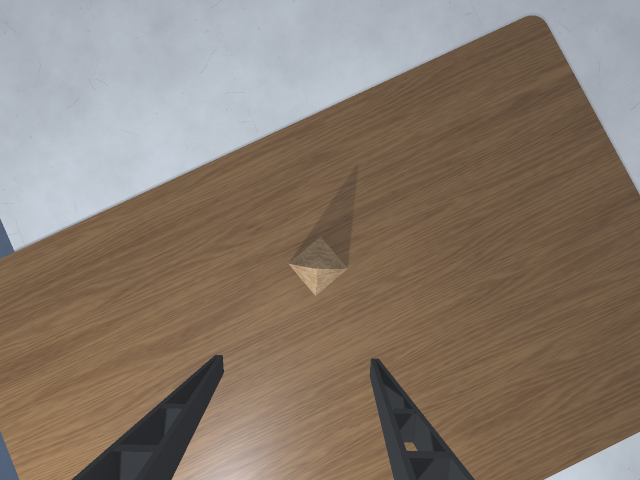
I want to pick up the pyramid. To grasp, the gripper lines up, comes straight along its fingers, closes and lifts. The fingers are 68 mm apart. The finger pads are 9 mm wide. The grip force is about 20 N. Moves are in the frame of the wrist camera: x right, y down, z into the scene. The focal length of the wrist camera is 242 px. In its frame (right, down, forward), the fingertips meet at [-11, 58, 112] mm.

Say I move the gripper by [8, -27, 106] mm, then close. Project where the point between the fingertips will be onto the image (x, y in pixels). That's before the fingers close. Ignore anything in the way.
[316, 274]

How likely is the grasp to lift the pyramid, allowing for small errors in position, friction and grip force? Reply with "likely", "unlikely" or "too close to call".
unlikely
